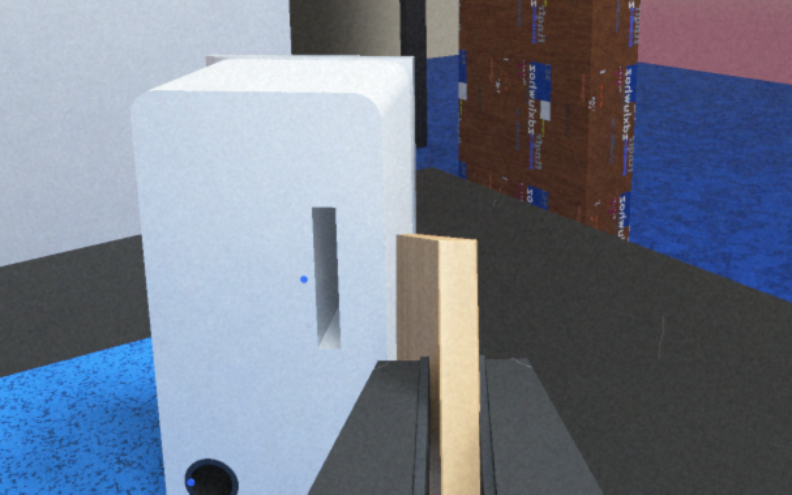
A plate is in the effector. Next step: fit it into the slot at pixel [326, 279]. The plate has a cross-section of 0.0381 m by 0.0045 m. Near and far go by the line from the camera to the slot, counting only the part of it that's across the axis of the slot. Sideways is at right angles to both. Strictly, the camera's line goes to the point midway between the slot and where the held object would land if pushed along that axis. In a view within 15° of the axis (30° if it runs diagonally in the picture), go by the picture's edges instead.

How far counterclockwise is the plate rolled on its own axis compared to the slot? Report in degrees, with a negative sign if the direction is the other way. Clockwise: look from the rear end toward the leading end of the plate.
0
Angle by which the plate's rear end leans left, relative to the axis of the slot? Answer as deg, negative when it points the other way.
-2
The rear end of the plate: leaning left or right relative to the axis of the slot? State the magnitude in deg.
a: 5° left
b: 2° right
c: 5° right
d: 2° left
b
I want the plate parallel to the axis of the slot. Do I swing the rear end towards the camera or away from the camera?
away
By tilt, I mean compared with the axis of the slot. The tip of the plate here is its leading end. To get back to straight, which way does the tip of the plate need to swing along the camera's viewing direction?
Toward the camera
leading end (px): (405, 314)
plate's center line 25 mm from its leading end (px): (413, 328)
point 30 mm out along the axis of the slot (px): (293, 339)
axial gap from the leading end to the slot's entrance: 13.9 mm
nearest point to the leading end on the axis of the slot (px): (312, 304)
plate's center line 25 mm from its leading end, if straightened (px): (388, 372)
